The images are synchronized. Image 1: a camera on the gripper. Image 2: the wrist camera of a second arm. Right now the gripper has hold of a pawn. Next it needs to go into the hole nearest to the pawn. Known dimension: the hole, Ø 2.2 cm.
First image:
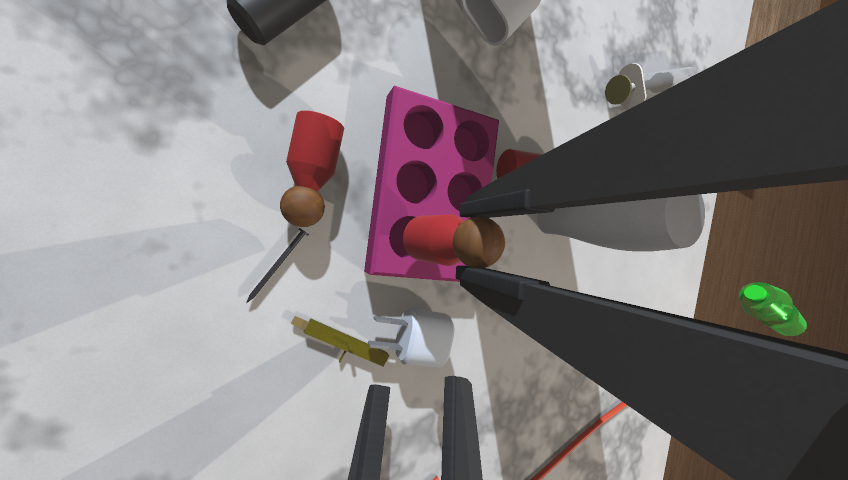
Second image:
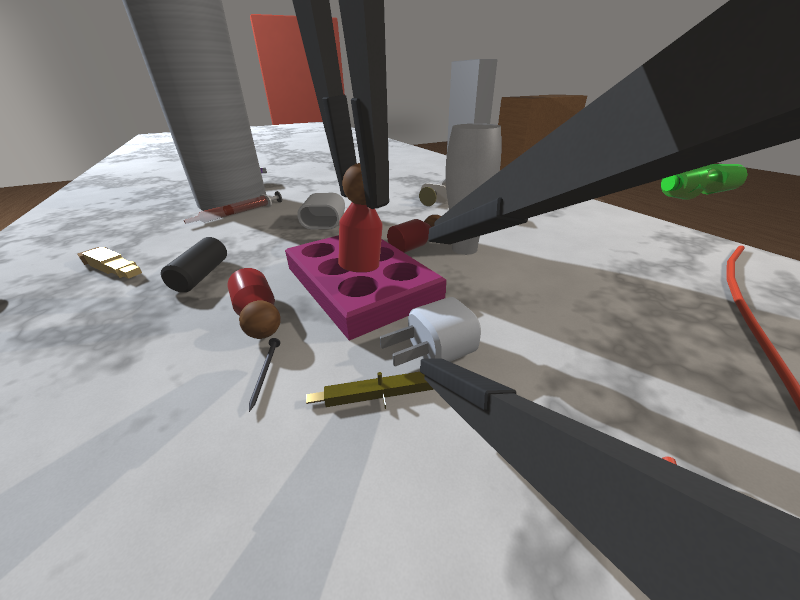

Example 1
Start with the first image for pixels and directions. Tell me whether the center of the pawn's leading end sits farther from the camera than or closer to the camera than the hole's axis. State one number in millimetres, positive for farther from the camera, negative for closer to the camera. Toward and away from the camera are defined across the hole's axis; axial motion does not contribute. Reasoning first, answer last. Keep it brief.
The first image: leading end at (422, 238), hole at (410, 237)
The second image: leading end at (359, 264), hole at (358, 285)
Let g be the gap along the axis, d the offset away from the first image's camera, and s the offset downward in the first image
s ≈ -0.1 mm
In the first image it looks 5.8 mm out along the axis: 0.33 g + 0.94 d = 5.8
In the second image it looks 11.1 mm out along the axis: 0.86 g + 0.24 d - 0.45 s = 11.1
Solving: g = 12.3 mm, d = 1.8 mm
=> 1.8

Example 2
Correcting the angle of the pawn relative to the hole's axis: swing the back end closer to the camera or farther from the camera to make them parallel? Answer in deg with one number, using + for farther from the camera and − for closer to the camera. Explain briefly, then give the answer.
Leading end at (422, 238)
30 mm back along its center line: (461, 241)
If it were straight, that would be at (451, 240)
The difference has a component of 10.7 px farther from the camera
At about 2.27 px/mm, that's 10.7 / 2.27 = 4.7 mm
Its back end leans asin(4.7 / 30) = 9° that way, so its leading end points closer to the camera
=> -9
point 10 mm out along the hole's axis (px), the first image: (417, 238)
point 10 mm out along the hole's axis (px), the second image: (356, 269)
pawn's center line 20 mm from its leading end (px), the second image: (360, 227)
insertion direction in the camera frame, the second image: [0.02, 0.83, 0.55]
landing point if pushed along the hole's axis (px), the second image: (361, 284)
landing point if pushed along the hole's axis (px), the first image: (413, 237)

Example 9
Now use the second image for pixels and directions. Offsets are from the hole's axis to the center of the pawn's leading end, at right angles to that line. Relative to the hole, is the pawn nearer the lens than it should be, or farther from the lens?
Farther

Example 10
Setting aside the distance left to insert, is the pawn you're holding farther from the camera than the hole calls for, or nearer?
Farther
